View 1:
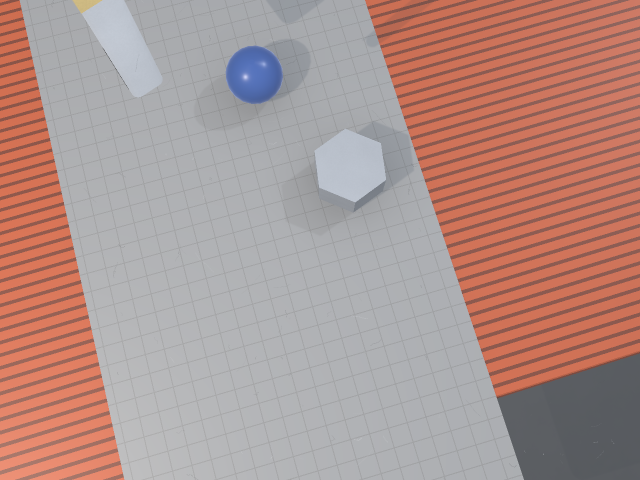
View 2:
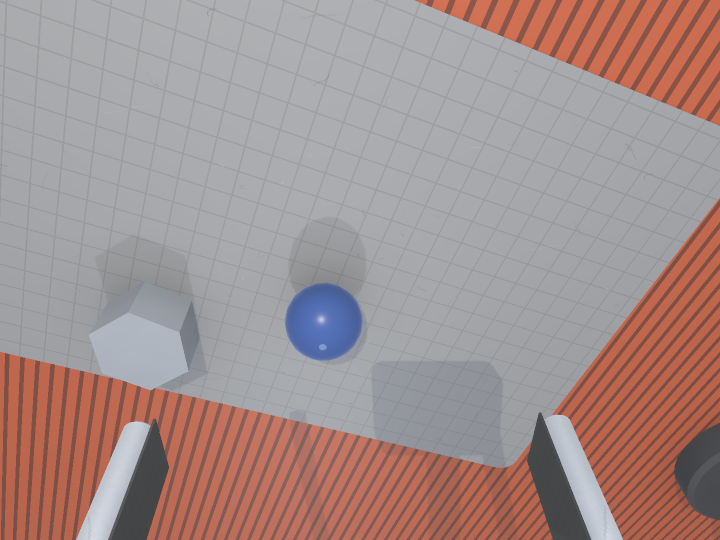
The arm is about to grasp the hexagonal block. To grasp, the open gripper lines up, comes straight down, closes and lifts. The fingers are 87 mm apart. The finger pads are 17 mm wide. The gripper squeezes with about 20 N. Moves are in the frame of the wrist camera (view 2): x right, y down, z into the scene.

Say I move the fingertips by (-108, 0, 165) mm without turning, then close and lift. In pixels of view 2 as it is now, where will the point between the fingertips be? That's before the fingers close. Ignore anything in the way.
(150, 346)

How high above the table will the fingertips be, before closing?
18 mm

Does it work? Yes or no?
Yes

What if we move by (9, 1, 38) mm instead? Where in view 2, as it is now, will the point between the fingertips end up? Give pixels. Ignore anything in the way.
(381, 406)

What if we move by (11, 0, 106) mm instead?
(379, 364)

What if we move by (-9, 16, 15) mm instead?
(317, 483)

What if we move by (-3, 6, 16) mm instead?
(337, 445)

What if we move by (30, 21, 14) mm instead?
(463, 504)

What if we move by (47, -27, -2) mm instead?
(552, 326)

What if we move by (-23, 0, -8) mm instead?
(244, 452)
